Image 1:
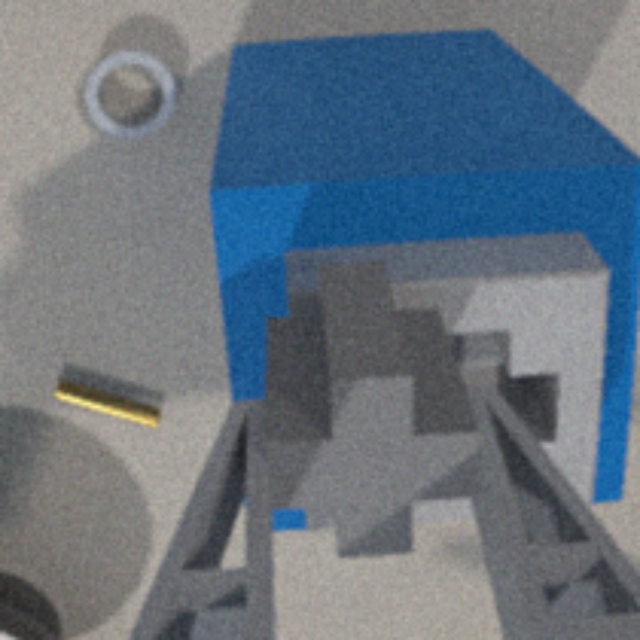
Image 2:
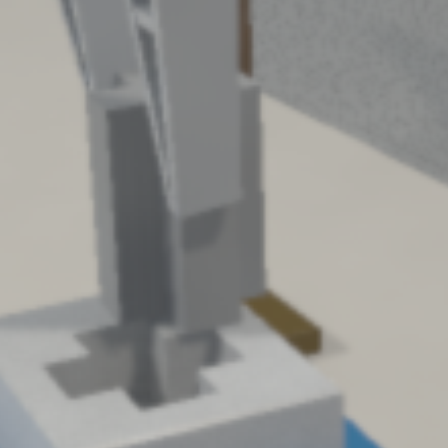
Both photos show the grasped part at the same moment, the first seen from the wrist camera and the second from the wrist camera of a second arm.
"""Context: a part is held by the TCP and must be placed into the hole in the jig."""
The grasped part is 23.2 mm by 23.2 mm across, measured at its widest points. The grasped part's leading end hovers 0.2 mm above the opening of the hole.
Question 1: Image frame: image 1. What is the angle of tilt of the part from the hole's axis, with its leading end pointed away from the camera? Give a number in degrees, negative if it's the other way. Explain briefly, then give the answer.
If it were straight, the part would be seen about 26° from end-on
It's seen about 26° from end-on
Its back end leans 26 - 26 = 0°
Answer: 0
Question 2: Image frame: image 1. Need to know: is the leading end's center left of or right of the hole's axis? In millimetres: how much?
13.1 mm left
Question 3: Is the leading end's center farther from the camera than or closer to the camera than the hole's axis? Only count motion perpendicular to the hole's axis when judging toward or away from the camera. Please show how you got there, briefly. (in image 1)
Image 1: leading end at [353, 341], hole at [469, 414]
Image 2: leading end at [183, 298], hole at [143, 362]
Let g be the gap along the axis, d the offset away from image 1's camera, and s the offset to the right in image 1
s ≈ -13.1 mm
In image 1 it looks -14.4 mm out along the axis: 0.52 g + 0.85 d + 0.07 s = -14.4
In image 2 it looks 9.1 mm out along the axis: 0.89 g - 0.24 d - 0.38 s = 9.1
Solving: g = 0.3 mm, d = -16.0 mm
Answer: Closer
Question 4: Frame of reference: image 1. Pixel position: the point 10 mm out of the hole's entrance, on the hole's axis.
[482, 451]
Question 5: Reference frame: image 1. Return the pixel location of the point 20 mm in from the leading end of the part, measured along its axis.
[364, 414]
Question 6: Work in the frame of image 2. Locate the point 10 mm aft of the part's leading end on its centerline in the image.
[180, 236]
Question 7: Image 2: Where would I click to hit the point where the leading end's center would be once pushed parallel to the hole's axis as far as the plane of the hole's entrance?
[183, 300]
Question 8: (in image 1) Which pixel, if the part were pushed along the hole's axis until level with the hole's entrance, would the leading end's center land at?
[353, 340]
